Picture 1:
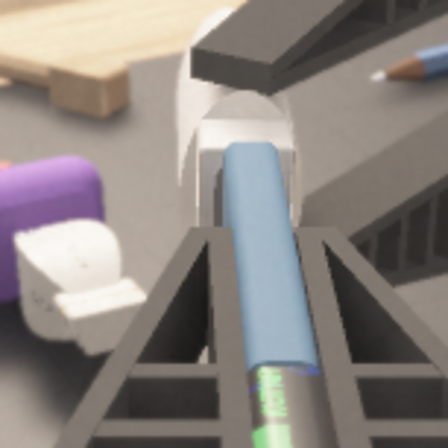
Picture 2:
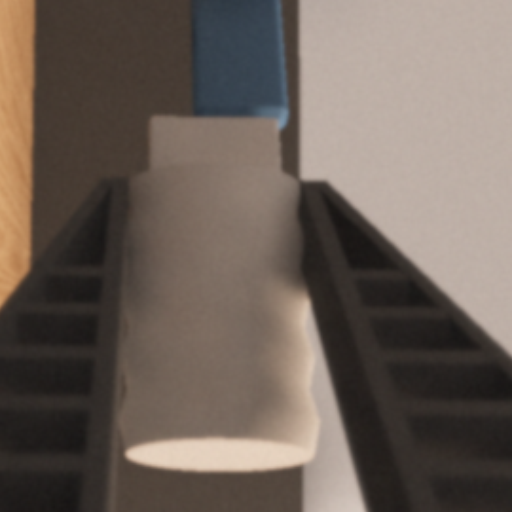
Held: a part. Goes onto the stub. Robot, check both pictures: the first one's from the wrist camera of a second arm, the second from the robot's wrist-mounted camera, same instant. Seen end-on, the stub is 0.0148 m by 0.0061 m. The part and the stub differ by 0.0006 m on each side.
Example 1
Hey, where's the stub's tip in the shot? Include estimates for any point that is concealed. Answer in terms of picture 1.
(248, 197)
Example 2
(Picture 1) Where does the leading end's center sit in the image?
(244, 227)
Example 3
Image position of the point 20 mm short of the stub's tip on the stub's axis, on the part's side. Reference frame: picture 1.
(241, 137)
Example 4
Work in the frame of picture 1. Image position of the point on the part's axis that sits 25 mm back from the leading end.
(235, 152)
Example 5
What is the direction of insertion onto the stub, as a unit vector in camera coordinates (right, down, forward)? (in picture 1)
[0.00, 0.41, -0.91]
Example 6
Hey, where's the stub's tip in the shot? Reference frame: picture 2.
(240, 125)
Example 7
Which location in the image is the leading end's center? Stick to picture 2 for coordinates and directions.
(211, 136)
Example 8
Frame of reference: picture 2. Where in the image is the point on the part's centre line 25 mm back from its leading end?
(215, 280)
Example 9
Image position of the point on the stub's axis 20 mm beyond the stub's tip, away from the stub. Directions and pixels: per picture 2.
(244, 237)
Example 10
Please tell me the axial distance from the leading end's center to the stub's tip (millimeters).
2
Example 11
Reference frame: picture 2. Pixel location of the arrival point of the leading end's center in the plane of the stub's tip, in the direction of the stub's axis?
(211, 126)
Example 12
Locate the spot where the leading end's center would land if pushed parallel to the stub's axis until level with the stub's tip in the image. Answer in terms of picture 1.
(245, 234)
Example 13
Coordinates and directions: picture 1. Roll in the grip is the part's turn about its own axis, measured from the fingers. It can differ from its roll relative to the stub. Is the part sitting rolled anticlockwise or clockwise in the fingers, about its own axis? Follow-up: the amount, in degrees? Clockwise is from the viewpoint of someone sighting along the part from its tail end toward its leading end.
0 degrees
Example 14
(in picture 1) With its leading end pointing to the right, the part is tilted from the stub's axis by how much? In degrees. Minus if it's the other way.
0
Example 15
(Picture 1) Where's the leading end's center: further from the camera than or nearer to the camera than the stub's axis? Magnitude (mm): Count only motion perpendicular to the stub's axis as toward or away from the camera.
4 mm further
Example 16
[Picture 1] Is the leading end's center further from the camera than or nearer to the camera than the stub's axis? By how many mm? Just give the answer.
4 mm further
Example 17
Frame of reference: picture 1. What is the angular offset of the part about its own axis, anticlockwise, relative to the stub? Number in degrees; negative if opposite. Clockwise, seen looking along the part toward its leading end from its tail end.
+1
